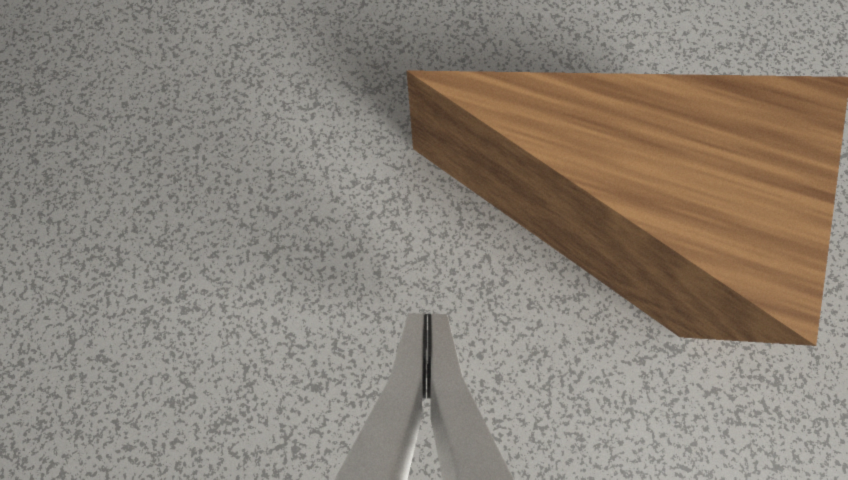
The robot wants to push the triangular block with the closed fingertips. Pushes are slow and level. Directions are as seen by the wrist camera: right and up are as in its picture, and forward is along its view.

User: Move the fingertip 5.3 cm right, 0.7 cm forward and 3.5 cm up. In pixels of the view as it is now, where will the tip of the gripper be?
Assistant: [605, 206]

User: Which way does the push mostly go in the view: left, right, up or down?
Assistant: right

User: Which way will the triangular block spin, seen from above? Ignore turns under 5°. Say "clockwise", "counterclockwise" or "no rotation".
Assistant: no rotation
